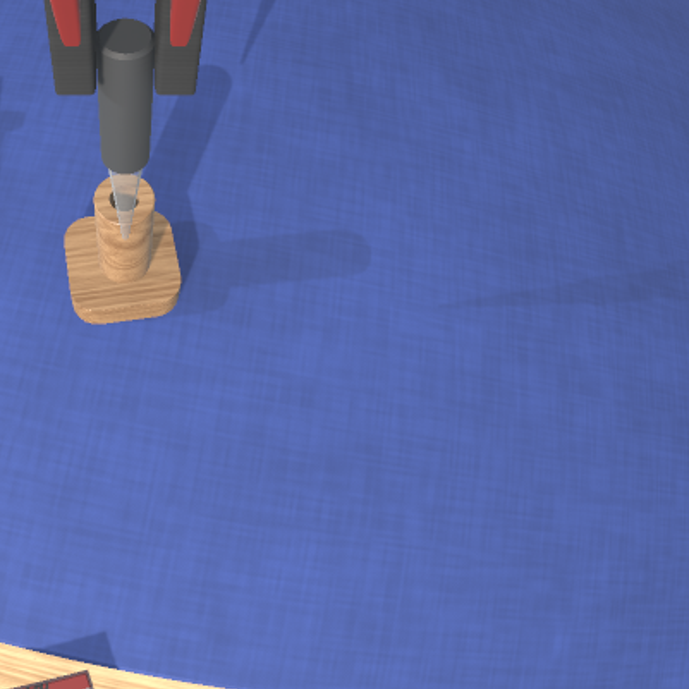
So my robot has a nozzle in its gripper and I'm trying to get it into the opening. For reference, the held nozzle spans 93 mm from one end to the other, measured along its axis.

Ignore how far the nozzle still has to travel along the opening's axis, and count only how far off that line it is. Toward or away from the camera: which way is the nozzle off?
Toward the camera
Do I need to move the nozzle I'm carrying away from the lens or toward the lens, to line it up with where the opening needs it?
I need to move it away from the lens.
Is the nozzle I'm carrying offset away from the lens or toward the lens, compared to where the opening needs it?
It's offset toward the lens.
